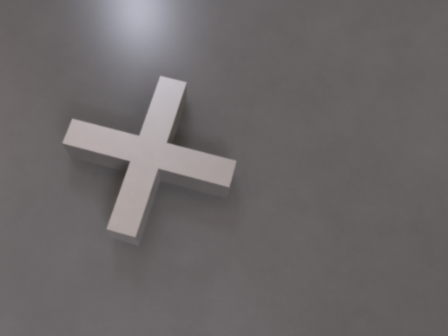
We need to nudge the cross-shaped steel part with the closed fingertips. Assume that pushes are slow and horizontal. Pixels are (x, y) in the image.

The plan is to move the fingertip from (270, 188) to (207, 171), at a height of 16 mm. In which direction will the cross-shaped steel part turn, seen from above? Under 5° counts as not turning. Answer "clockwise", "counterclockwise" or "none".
none

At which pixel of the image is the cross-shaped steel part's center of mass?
(149, 158)
